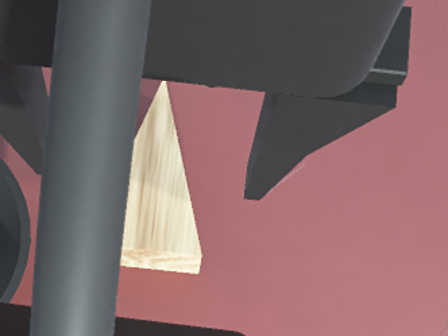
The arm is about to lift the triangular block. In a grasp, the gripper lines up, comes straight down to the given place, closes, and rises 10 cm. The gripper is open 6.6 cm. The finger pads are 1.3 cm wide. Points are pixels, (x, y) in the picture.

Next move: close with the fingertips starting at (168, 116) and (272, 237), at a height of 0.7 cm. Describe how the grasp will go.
A finger hits the triangular block on the way in.
